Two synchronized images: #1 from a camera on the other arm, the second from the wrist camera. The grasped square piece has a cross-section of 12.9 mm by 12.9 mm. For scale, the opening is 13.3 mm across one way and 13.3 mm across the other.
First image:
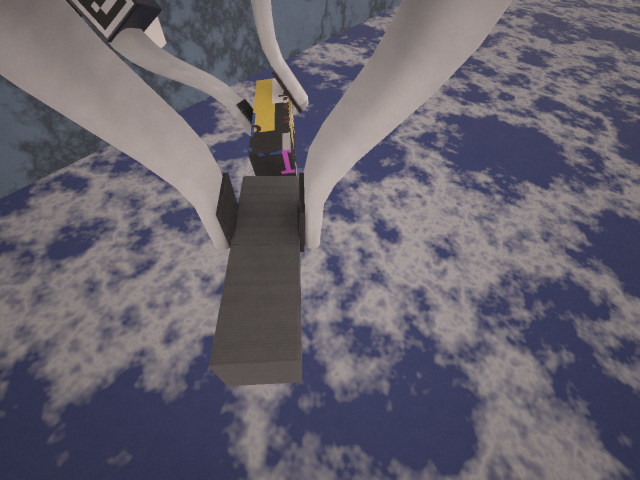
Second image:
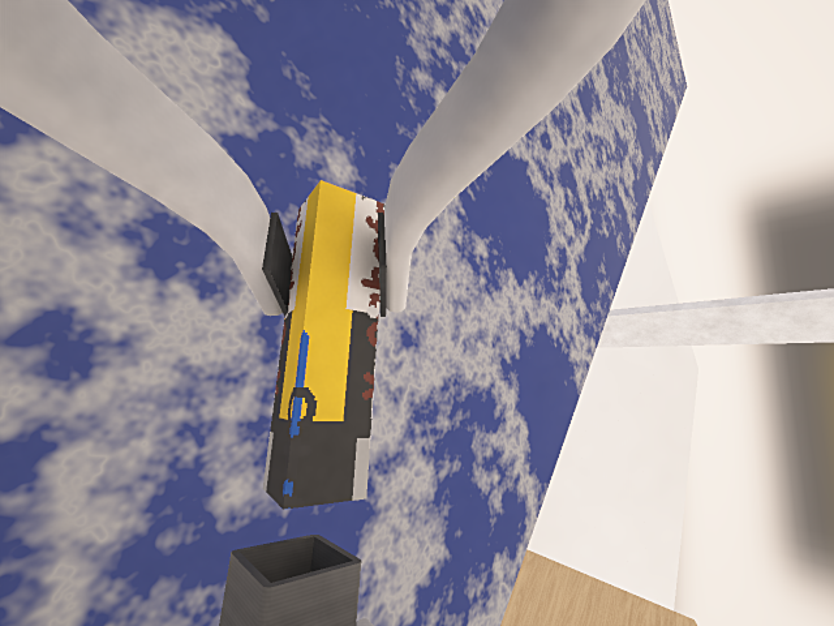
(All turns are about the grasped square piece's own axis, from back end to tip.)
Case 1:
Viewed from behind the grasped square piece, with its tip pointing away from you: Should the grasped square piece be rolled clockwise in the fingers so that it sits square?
Yes
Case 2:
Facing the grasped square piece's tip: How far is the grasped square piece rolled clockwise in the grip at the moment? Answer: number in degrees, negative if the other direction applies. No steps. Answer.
28
